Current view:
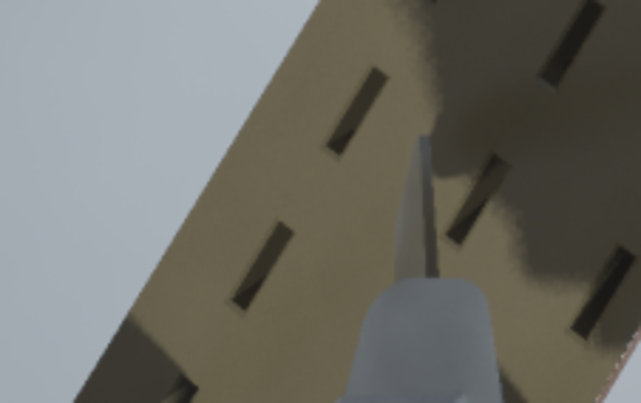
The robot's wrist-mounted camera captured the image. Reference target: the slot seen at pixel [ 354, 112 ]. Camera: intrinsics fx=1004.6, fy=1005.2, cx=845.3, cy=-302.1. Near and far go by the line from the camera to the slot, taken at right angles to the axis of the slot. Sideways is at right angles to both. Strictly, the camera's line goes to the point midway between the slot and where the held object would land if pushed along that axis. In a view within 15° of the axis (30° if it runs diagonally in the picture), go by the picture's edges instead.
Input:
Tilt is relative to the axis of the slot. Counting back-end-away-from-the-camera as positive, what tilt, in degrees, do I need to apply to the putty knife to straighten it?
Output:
26 degrees
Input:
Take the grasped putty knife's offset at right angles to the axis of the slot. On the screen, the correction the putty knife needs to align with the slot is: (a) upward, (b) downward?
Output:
(a) upward
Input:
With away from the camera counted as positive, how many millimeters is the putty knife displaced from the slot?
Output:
-11.6 mm
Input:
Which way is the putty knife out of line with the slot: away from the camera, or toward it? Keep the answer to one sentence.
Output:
It is out of line toward the camera.
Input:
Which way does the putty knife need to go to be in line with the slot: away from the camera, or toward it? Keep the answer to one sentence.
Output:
It needs to go away from the camera.
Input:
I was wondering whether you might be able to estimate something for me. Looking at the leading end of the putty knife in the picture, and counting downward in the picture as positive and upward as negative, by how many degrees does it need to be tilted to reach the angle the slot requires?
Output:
+17°
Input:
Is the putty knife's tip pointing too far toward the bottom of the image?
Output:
No
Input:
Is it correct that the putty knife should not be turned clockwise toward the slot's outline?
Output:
No
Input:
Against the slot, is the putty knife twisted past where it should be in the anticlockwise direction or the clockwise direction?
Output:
anticlockwise
